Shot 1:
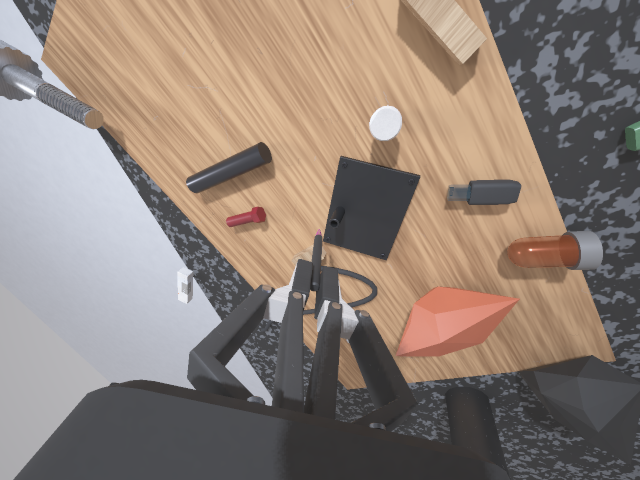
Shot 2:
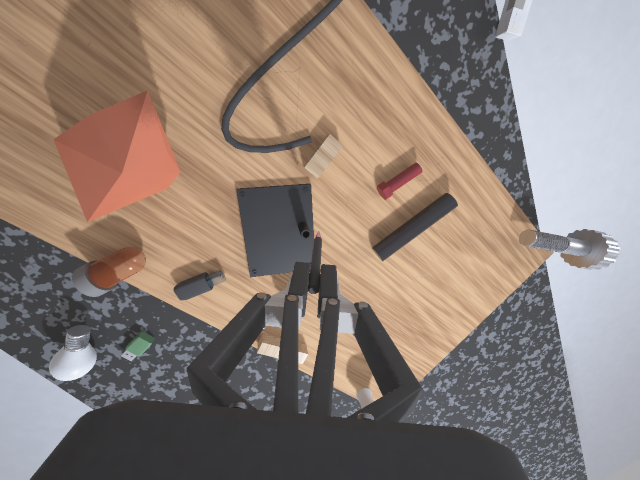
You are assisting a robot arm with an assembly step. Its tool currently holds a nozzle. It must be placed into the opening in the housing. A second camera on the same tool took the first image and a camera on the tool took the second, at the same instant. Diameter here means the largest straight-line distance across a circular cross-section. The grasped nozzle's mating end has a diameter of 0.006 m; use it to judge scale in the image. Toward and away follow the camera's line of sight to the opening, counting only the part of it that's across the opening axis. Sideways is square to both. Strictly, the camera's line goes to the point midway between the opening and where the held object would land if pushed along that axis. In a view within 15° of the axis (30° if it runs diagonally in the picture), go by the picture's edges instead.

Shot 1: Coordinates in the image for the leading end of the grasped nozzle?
[319, 229]

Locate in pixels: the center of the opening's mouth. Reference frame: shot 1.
[333, 223]

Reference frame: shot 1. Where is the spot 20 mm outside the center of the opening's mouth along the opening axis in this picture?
[328, 235]

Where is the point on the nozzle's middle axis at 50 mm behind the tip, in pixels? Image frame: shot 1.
[316, 260]

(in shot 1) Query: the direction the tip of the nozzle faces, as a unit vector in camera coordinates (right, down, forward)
[0.04, -0.46, 0.89]

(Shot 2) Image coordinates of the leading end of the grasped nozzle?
[318, 231]

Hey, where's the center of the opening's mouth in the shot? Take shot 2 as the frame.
[306, 234]

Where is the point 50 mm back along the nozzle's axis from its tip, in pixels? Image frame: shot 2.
[315, 262]

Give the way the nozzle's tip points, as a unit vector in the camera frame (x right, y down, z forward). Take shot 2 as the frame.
[0.04, -0.46, 0.89]

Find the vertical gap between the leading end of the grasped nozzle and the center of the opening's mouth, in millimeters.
8.3 mm

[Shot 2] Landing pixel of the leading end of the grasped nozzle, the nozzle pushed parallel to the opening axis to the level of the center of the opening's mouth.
[317, 228]

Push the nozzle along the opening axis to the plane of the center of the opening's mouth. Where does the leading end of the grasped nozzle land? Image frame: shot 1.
[321, 224]

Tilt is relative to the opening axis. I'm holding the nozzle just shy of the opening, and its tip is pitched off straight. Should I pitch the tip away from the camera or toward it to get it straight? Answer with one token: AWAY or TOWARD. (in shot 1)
TOWARD

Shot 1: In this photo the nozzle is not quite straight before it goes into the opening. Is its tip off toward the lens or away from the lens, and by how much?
Away from the lens, 10°

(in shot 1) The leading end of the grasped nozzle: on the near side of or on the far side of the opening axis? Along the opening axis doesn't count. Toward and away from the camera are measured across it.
Far side

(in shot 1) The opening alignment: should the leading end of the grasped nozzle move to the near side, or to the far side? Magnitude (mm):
Near side, 6.8 mm

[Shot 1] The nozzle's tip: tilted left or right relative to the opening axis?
Left

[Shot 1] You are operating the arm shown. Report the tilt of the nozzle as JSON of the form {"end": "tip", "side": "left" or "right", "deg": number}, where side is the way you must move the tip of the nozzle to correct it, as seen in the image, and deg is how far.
{"end": "tip", "side": "right", "deg": 11}

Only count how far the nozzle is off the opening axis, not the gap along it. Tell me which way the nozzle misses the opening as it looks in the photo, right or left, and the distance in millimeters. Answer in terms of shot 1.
Left, 9.0 millimeters

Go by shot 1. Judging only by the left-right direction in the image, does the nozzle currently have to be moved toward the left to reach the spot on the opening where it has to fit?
No

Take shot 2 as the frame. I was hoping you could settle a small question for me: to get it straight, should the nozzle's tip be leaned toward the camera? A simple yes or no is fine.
No

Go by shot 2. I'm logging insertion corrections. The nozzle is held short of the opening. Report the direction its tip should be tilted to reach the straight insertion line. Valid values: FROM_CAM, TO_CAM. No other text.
FROM_CAM

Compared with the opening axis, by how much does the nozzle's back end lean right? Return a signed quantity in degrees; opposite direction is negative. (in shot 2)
-15

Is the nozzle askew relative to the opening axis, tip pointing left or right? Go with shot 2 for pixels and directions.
Right
